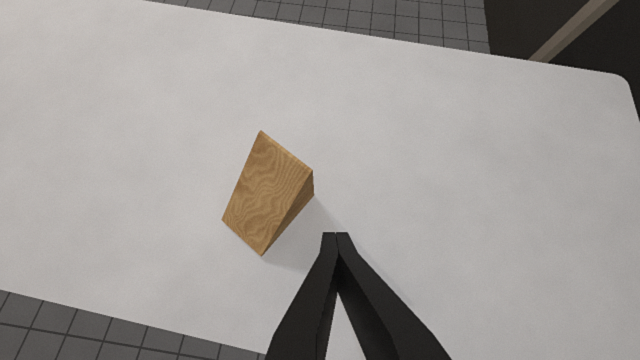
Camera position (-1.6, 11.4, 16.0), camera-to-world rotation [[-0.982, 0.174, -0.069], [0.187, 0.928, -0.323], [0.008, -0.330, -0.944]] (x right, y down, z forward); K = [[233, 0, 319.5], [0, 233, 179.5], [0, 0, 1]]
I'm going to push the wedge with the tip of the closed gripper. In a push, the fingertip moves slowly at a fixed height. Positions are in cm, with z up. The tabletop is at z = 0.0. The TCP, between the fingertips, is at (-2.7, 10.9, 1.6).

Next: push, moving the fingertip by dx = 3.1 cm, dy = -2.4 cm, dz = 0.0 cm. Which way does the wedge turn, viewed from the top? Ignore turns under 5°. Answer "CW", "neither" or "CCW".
CW

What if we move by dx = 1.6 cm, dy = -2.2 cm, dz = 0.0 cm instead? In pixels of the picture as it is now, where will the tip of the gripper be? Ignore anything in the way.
(302, 219)

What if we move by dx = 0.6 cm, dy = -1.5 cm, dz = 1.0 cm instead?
(321, 225)

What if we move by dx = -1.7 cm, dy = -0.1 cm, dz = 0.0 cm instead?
(363, 243)

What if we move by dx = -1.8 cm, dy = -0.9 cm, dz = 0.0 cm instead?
(360, 230)
